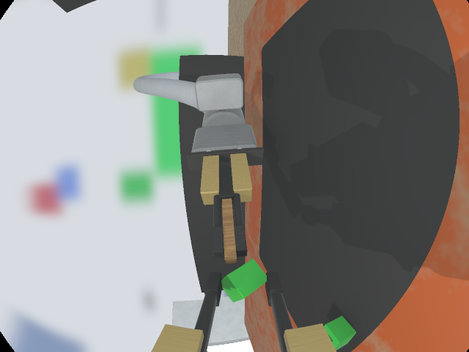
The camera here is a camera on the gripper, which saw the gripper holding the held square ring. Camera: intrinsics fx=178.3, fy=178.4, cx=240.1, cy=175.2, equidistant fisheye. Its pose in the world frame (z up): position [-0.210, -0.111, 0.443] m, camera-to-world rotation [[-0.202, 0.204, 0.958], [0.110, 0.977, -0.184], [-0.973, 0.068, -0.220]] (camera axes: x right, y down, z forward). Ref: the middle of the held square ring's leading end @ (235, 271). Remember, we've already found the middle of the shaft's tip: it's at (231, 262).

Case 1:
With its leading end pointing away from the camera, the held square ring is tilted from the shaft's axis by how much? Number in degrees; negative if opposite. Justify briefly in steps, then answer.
If it were straight, the held square ring would be seen about 76° from end-on
It's seen about 87° from end-on
Its tail end leans 87 - 76 = 11° further from the camera, so its leading end points nearer to the camera
So: -11

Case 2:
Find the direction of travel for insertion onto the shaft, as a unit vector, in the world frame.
[0.55, -0.83, -0.11]

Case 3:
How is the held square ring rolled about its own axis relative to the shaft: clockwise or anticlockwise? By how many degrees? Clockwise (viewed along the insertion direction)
20° clockwise

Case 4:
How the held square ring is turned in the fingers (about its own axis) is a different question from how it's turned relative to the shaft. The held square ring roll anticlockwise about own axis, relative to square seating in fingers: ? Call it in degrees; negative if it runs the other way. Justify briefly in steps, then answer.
Across its leading end, its midline runs from (221, 279) to (247, 263)
Square in the fingers, that would run from (221, 280) to (248, 261)
So it's rolled about 25° clockwise
So: -25

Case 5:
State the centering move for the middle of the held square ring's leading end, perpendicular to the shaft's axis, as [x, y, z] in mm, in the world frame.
[1.7, 0.9, 2.2]

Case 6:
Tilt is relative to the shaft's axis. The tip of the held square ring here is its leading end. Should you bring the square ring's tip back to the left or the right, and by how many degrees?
The right, 30°

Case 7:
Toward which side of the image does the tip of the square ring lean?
Left

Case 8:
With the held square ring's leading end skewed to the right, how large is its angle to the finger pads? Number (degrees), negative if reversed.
-35
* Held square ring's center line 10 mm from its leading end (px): (243, 282)
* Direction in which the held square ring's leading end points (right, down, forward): [-0.58, -0.68, 0.45]
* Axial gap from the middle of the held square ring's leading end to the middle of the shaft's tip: 7.4 mm
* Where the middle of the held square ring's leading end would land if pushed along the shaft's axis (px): (234, 261)
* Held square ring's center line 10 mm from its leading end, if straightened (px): (236, 284)
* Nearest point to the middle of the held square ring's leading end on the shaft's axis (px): (231, 272)
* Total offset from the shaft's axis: 2.9 mm
